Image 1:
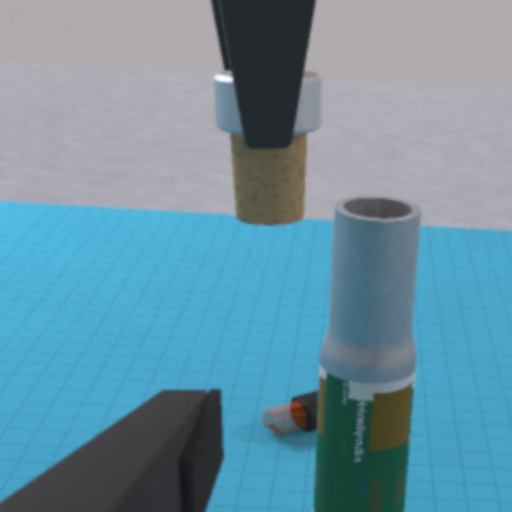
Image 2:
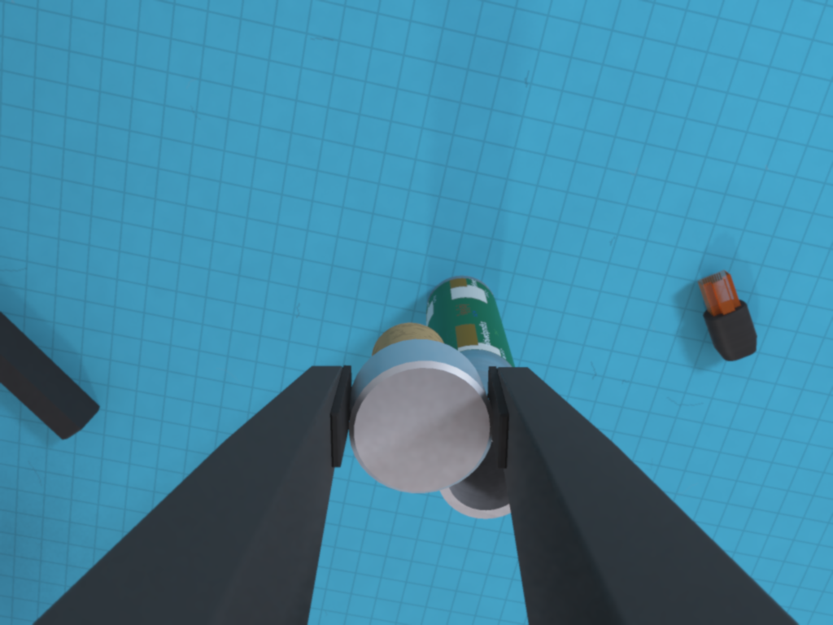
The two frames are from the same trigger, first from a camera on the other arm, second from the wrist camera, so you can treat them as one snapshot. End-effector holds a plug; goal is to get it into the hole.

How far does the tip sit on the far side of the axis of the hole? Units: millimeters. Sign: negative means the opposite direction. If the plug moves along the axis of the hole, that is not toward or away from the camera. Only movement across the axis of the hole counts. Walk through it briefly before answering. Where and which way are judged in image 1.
Image 1: tip at (270, 217), hole at (378, 207)
Image 2: tip at (409, 358), hole at (486, 476)
Let g be the gap along the axis, d the offset away from image 1's camera, and s the offset to the right in image 1
s ≈ -30.1 mm
In image 1 it looks -4.5 mm out along the axis: 0.96 g + 0.29 d + 0.01 s = -4.5
In image 2 it looks -14.0 mm across the axis (right is positive): 0.94 d - 0.34 s = -14.0
Solving: g = 3.4 mm, d = -25.8 mm
=> -25.8
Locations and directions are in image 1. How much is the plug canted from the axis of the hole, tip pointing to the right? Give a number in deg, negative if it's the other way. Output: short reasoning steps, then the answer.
Tip at (270, 217)
10 mm back along its center line: (269, 180)
If it were straight, that would be at (270, 181)
The difference has a component of 1.6 px to the left
At about 3.78 px/mm, that's 1.6 / 3.78 = 0.4 mm
Its tail end leans asin(0.4 / 10) = 2° that way, so its tip points to the right
=> 2
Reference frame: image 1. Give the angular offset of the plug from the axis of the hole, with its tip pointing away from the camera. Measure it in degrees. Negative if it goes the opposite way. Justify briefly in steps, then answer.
Tip at (270, 217)
10 mm back along its center line: (269, 180)
If it were straight, that would be at (270, 181)
The difference has a component of 0.8 px further from the camera
At about 1.05 px/mm, that's 0.8 / 1.05 = 0.8 mm
Its tail end leans asin(0.8 / 10) = 5° that way, so its tip points nearer to the camera
=> -5
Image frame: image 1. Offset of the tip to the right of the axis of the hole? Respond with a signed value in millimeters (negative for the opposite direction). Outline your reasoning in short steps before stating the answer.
Tip at (270, 217), hole at (378, 207)
Gap along the axis ≈ 3.6 mm
Pushed straight in, it lands at (269, 230)
Its miss has a component of 107.0 px to the left
Scale that way ≈ 3.56 px/mm
Offset = 107.0 / 3.56 = 30.1 mm
=> -30.1
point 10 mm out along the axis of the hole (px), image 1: (380, 174)
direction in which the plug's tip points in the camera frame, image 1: [-0.02, 0.95, 0.30]
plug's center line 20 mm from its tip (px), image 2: (415, 392)
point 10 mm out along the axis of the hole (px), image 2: (490, 498)
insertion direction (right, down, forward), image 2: [0.00, -0.32, 0.95]
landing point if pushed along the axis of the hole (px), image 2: (409, 352)
